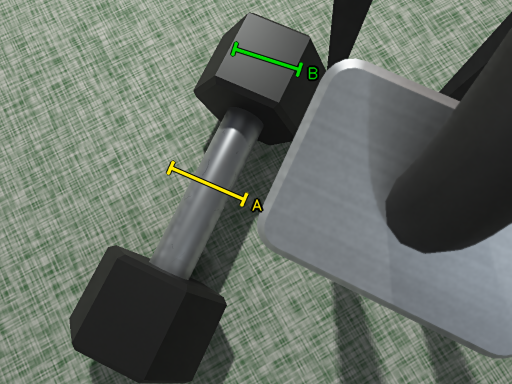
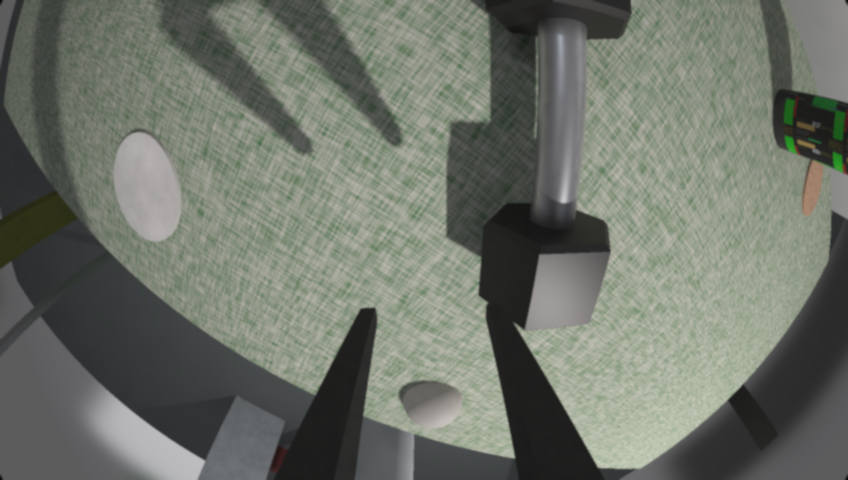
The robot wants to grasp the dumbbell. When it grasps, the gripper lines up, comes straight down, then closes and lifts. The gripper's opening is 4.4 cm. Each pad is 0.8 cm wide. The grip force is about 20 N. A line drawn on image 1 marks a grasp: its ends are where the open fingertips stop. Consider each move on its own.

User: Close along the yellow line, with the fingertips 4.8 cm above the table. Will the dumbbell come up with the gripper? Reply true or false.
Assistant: false

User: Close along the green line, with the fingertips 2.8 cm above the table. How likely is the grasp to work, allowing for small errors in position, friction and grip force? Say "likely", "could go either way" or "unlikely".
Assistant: unlikely
